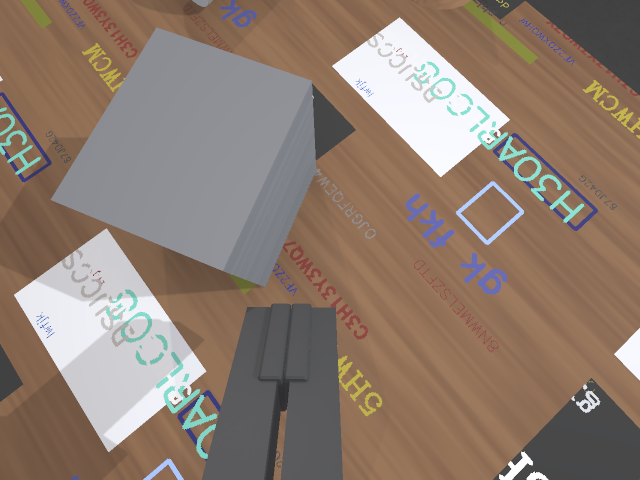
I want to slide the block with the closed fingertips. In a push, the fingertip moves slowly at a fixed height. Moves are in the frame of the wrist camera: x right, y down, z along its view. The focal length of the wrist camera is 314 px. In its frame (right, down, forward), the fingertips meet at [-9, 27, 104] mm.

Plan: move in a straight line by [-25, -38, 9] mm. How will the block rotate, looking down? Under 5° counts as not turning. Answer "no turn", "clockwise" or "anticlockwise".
clockwise
